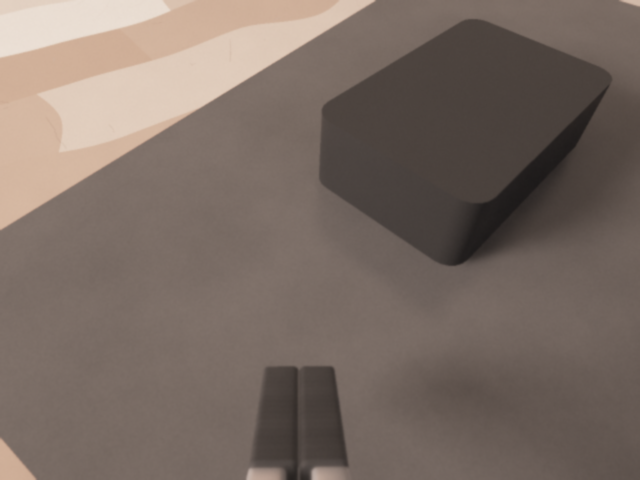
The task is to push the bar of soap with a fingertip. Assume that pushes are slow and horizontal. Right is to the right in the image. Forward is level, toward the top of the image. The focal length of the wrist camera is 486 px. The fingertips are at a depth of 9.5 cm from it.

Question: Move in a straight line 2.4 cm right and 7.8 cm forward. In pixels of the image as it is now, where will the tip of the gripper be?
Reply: (387, 137)

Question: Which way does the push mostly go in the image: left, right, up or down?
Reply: up

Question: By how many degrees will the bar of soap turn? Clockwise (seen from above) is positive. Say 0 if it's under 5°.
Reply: 10
